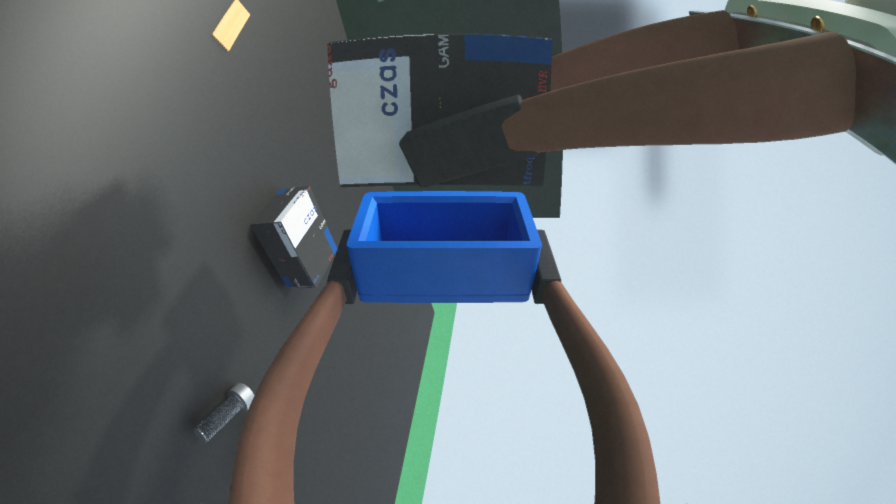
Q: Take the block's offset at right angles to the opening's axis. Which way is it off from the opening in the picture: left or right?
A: Left

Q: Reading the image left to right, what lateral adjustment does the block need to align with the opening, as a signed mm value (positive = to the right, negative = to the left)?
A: +0.8 mm

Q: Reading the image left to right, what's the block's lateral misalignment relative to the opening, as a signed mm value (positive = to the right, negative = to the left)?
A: -0.8 mm

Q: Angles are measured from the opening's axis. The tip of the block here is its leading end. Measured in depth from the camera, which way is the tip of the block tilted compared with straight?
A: Toward the camera

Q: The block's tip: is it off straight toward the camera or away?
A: Toward, by 9.7°.

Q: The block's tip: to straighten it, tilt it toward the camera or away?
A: Away, by 9.7°.

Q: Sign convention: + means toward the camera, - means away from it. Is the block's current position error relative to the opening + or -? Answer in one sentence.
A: The error is +.

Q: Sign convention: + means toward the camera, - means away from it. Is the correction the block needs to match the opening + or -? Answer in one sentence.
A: The correction is -.

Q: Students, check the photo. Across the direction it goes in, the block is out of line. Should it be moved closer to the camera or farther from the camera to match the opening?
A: Farther
